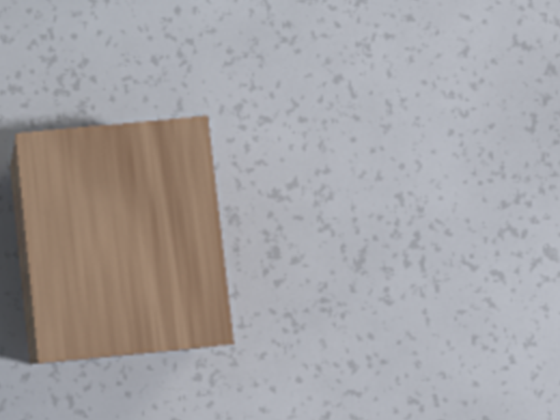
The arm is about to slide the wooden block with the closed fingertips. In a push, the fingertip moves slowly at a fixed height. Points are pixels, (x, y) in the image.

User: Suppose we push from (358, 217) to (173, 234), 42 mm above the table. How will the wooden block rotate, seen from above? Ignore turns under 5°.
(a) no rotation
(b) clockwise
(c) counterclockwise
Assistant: a

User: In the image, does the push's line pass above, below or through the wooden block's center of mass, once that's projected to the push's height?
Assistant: Through it

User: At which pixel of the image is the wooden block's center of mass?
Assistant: (112, 248)

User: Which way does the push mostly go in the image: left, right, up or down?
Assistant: left
